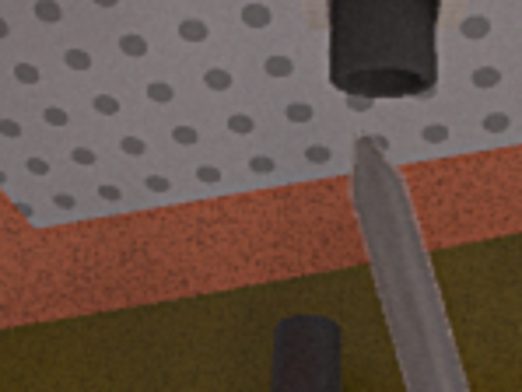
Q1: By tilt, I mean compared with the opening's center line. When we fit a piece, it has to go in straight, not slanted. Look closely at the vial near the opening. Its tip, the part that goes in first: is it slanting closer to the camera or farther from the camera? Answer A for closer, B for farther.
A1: A
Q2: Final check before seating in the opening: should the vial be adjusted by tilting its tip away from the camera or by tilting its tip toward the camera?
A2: It should be adjusted by tilting its tip 9.3° away from the camera.
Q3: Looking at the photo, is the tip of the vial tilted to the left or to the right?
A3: To the left.
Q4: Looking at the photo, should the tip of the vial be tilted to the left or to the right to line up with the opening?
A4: To the right.
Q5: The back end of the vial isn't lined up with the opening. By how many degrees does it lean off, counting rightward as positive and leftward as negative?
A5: +17.0°
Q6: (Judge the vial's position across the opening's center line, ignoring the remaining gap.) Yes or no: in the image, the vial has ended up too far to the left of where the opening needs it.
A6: Yes
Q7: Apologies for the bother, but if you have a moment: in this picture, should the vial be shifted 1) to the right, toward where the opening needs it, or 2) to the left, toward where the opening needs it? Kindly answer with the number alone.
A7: 1
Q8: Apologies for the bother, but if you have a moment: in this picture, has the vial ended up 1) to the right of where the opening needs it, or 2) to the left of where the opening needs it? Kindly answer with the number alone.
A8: 2
